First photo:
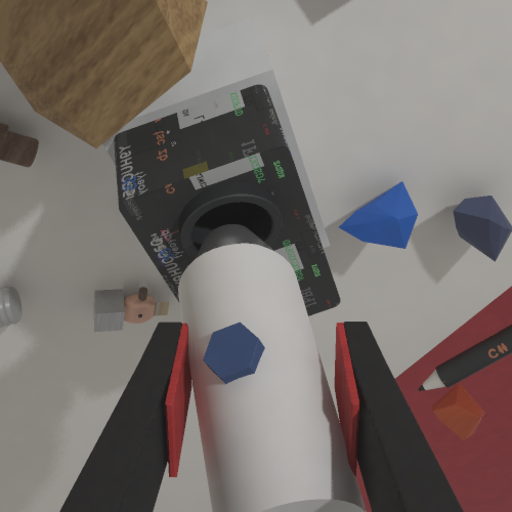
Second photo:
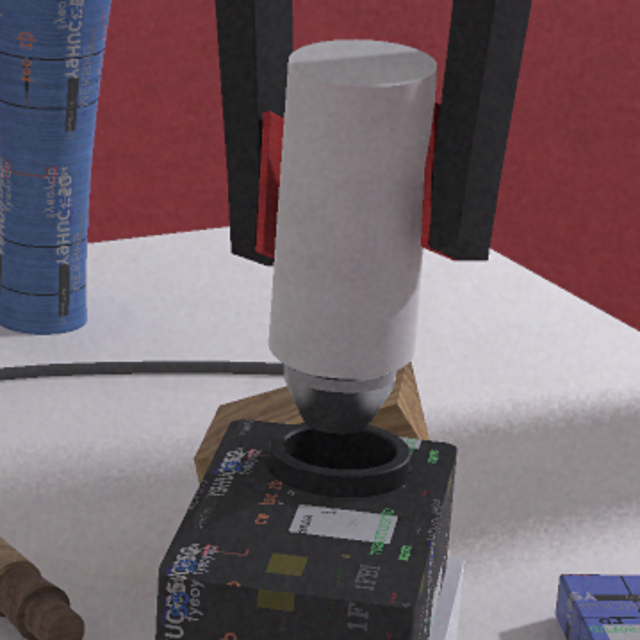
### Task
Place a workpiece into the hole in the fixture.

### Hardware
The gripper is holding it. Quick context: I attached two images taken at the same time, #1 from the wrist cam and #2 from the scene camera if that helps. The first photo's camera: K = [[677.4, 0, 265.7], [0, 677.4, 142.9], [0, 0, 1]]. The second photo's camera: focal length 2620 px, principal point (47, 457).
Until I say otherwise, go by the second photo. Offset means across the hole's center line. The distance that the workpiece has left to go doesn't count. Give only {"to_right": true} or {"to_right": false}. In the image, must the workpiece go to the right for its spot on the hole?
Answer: {"to_right": true}
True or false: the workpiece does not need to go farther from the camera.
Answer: True
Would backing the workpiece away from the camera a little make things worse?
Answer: Yes
